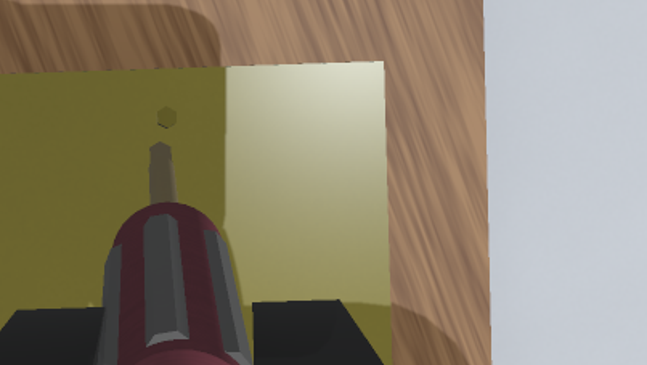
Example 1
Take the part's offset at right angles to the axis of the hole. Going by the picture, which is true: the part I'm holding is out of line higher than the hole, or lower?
lower
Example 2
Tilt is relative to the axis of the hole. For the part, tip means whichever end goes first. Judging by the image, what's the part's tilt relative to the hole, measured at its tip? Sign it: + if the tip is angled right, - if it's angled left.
-3.5°
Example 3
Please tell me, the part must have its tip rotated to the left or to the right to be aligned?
To the right.
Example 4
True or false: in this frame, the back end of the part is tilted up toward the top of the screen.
False
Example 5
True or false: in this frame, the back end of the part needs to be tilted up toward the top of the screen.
True
